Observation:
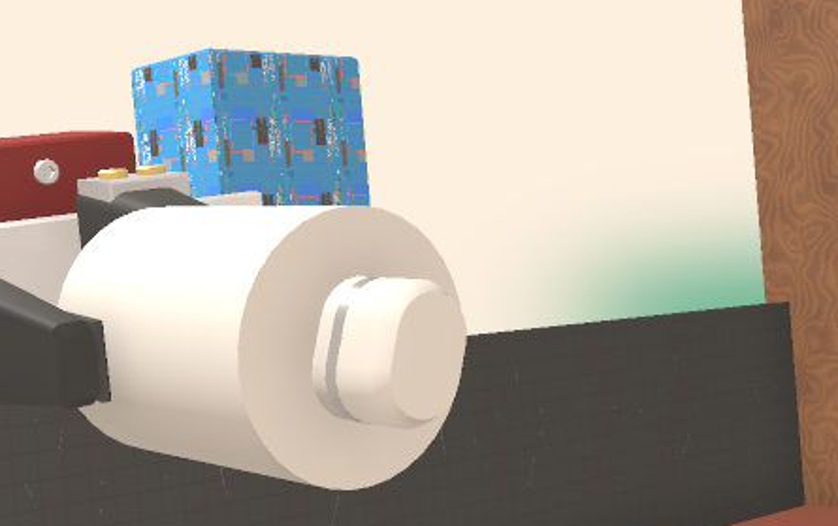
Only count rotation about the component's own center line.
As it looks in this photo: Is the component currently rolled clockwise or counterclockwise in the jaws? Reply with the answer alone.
clockwise

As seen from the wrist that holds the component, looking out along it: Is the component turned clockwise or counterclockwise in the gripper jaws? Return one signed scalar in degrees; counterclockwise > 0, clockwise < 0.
20

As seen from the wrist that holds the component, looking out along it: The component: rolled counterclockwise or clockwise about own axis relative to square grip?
counterclockwise

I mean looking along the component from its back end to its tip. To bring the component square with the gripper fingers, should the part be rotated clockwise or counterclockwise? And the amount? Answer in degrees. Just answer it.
20 degrees clockwise
